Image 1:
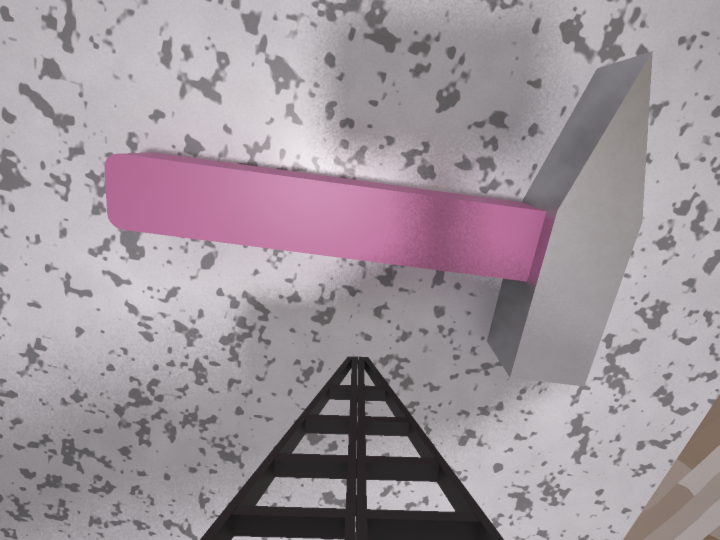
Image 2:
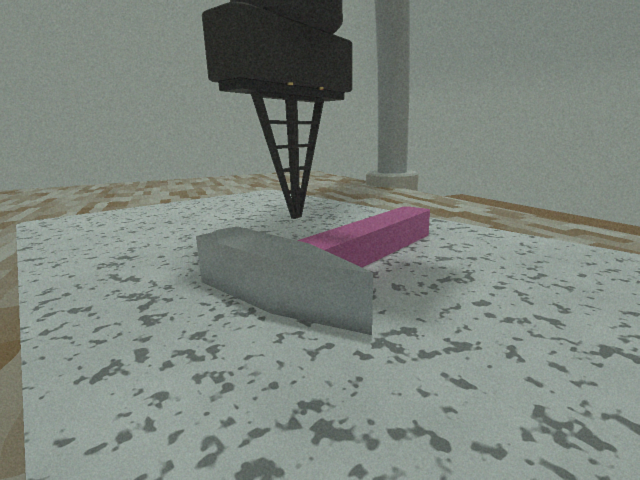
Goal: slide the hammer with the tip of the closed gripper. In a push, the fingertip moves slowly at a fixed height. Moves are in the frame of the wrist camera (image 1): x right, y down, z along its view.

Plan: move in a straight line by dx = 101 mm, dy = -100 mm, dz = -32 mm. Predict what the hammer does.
It slides, and turns clockwise by about 10° (seen from above).
